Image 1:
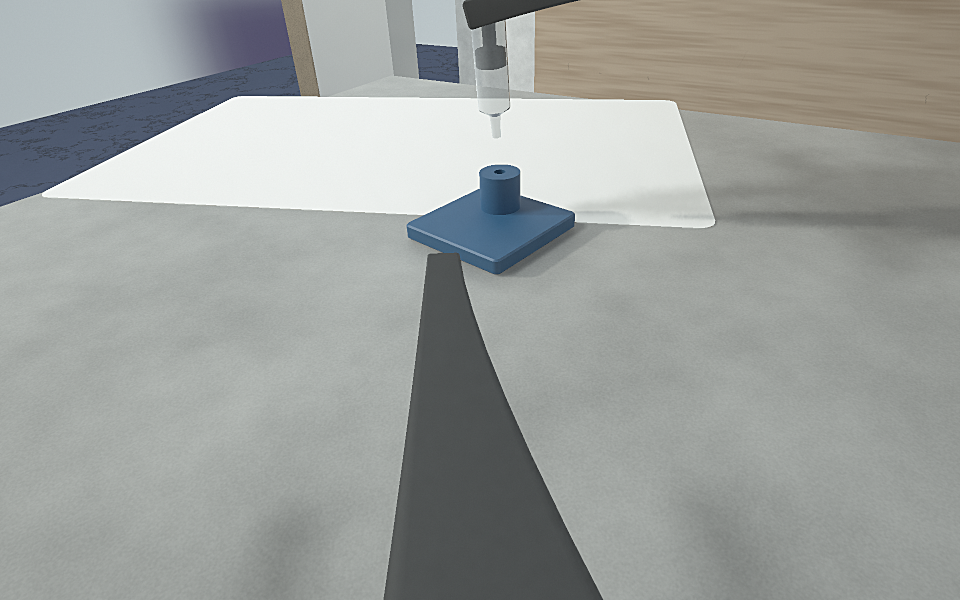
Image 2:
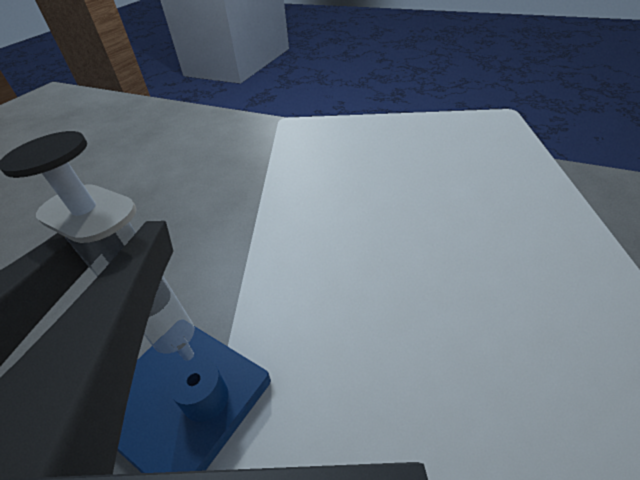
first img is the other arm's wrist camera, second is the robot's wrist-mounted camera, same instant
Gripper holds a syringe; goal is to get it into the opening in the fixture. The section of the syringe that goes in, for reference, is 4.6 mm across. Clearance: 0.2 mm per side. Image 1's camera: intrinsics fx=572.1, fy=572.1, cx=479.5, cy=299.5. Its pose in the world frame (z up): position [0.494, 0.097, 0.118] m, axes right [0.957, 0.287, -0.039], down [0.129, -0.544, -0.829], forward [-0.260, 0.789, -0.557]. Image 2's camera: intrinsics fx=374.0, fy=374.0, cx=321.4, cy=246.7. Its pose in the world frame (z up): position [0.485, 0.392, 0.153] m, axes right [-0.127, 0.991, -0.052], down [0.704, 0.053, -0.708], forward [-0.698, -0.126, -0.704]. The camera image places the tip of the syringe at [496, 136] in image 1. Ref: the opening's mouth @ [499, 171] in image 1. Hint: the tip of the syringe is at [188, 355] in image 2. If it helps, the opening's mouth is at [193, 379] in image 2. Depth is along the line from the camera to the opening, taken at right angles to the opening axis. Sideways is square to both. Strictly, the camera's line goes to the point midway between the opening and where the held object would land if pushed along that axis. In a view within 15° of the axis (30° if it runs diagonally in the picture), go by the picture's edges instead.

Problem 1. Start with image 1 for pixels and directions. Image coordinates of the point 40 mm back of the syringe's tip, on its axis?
[489, 38]

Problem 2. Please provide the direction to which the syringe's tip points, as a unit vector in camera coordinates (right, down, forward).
[0.09, 0.78, 0.62]

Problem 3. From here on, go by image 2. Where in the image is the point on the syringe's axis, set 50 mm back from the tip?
[114, 251]

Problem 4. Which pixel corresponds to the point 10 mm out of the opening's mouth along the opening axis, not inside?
[185, 366]

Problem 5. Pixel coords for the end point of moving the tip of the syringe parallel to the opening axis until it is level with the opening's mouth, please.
[200, 375]

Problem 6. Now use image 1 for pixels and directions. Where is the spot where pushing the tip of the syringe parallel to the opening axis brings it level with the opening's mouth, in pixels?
[497, 169]

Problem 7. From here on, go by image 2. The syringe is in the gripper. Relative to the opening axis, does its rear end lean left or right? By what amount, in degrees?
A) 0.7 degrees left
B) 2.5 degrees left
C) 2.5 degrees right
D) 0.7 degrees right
B

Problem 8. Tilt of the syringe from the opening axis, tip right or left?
Right

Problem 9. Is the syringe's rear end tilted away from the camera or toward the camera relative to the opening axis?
Away

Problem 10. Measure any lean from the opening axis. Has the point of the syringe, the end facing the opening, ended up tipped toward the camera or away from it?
Toward the camera

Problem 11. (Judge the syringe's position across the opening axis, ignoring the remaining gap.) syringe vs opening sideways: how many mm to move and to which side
3 mm, left

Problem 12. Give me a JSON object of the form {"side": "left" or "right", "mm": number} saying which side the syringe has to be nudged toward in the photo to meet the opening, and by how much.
{"side": "left", "mm": 3}
